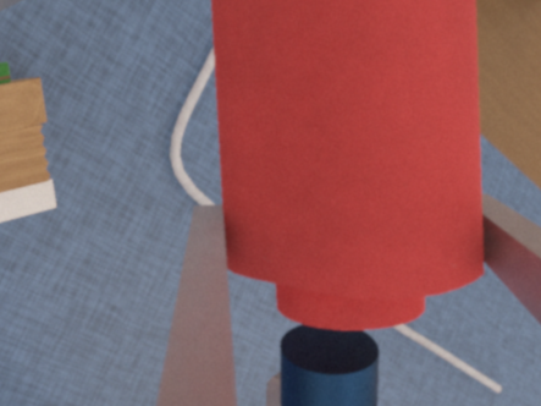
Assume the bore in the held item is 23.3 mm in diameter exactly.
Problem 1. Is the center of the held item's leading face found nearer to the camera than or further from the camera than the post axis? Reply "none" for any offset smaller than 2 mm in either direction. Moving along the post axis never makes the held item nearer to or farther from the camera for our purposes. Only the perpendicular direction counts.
none

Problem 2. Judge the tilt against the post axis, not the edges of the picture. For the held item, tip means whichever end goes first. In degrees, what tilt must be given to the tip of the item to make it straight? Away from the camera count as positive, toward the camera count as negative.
+11°
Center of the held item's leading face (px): (349, 306)
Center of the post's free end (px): (328, 346)
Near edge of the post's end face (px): (327, 374)
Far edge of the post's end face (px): (329, 321)
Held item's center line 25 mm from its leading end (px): (344, 191)
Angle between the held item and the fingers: 98°
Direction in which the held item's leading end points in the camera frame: [0.06, 1.00, 0.07]

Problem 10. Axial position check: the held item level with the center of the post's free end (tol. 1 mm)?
No
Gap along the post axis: 10.9 mm
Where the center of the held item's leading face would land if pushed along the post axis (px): (348, 350)
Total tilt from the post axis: 12°
